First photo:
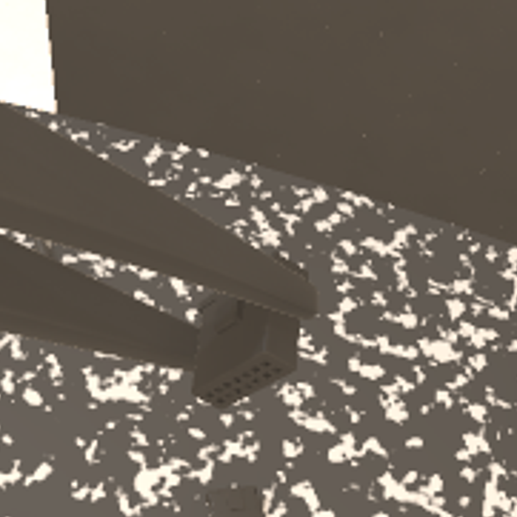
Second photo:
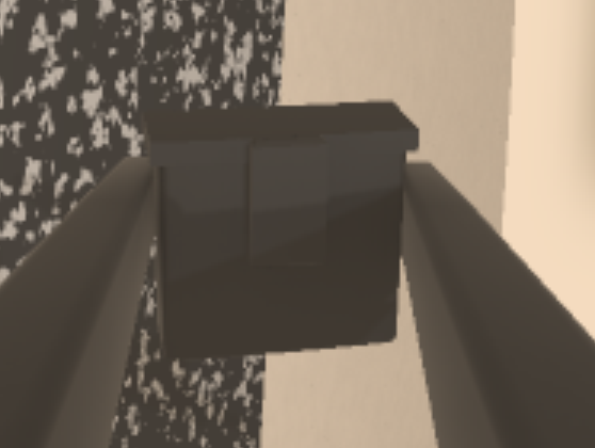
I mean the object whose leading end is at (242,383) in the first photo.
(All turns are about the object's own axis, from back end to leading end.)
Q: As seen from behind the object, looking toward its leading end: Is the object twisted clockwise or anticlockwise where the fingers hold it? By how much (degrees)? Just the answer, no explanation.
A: 11.2° anticlockwise

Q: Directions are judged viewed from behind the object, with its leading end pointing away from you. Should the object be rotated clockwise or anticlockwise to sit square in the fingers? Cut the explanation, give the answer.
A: clockwise

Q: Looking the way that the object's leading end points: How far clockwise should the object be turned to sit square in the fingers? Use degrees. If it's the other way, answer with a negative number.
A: +11.2
